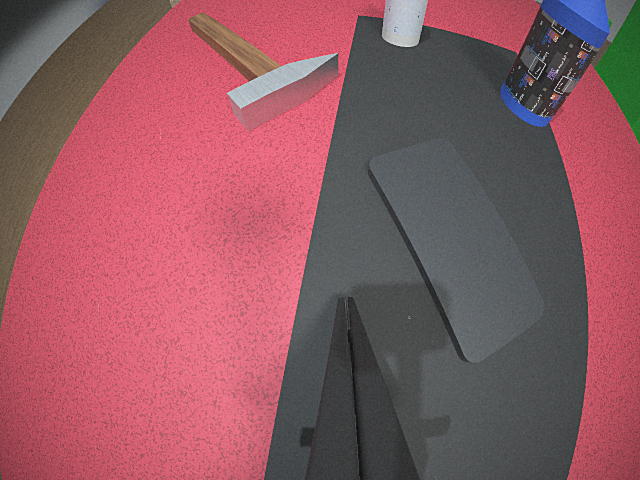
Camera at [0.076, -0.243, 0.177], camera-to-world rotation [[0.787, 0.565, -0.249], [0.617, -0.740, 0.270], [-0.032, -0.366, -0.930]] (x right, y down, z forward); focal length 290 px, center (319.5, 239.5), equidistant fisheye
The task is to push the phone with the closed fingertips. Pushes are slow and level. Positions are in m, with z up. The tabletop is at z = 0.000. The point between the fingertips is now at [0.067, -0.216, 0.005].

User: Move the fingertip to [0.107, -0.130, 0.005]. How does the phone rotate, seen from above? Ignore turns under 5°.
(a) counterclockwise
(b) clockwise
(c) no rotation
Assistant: c

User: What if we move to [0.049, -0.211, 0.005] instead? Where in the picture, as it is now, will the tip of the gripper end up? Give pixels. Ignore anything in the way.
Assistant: [325, 279]

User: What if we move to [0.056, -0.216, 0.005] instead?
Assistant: [331, 292]
